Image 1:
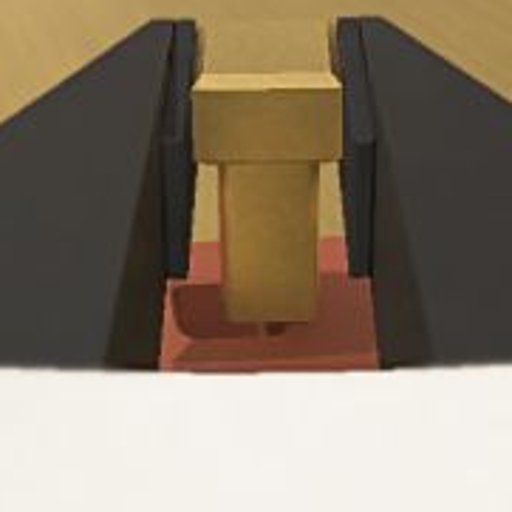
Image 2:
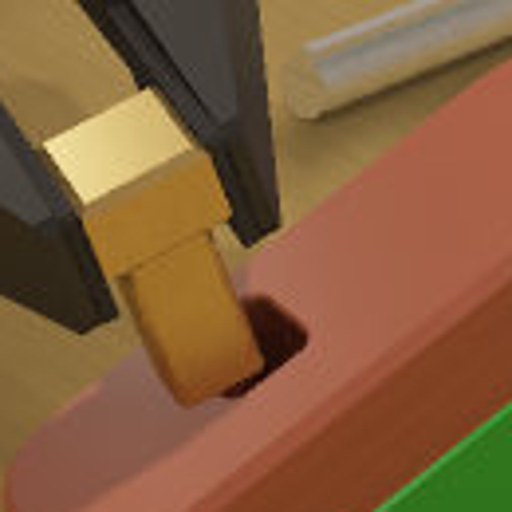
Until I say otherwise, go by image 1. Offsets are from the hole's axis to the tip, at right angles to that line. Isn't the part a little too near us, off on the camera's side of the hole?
No
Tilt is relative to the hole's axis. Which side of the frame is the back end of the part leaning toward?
Left
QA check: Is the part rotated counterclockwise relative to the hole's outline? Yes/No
No
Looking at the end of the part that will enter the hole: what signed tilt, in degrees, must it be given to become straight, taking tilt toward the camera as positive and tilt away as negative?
3°
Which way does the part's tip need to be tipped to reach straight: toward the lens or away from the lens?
Toward the lens, by 3°.
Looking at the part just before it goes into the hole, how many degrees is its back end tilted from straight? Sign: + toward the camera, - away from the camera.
+3°
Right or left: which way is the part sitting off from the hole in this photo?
right
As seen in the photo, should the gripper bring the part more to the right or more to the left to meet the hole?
It should bring it more to the left.
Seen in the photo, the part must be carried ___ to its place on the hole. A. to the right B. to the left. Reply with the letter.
B
